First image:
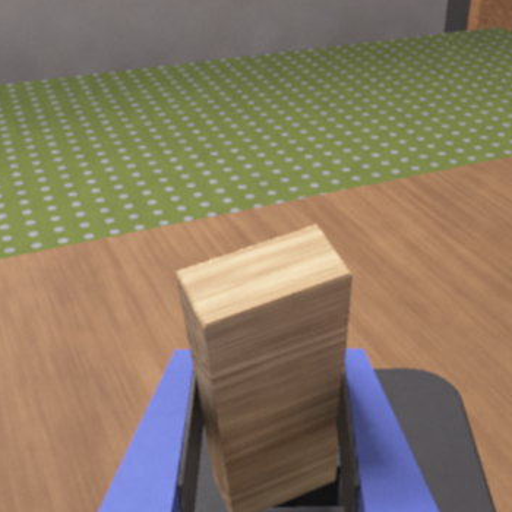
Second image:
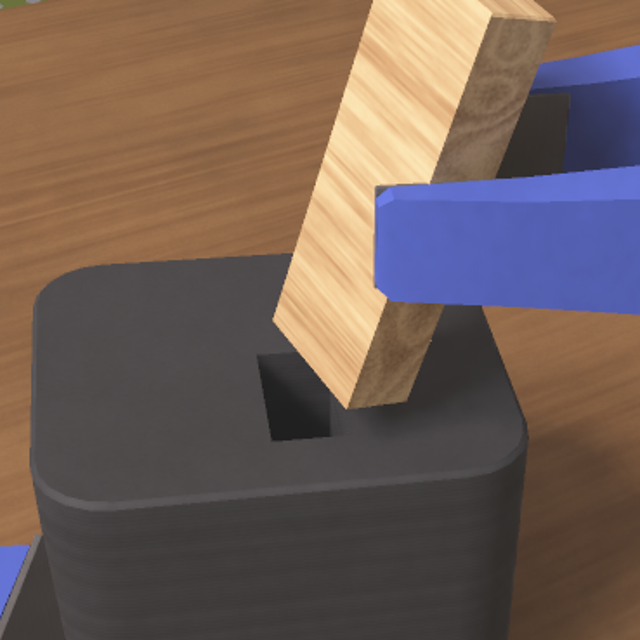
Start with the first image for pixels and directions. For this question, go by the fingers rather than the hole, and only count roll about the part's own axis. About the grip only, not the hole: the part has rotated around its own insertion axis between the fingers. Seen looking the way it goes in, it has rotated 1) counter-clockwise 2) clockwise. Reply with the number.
1
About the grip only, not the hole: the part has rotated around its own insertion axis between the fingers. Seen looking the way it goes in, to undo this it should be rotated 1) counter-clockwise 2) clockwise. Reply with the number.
2
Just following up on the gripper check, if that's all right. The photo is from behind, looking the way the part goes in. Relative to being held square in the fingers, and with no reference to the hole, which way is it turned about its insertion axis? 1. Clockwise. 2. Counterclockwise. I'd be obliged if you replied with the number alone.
2
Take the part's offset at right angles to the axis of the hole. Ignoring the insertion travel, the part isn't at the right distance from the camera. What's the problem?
It's too close to the camera.
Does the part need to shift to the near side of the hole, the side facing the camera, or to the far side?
far
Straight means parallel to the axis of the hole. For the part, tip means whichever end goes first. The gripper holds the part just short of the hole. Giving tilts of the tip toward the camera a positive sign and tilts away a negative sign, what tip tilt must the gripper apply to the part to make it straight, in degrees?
+17°
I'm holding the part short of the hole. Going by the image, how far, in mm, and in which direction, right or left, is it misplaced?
2.6 mm, left
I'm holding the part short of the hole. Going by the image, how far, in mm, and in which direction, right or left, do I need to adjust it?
2.6 mm, right
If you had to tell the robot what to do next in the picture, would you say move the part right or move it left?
I'd say move it right.
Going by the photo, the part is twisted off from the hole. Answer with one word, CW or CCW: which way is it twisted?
CCW
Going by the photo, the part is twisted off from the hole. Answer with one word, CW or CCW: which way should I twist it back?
CW
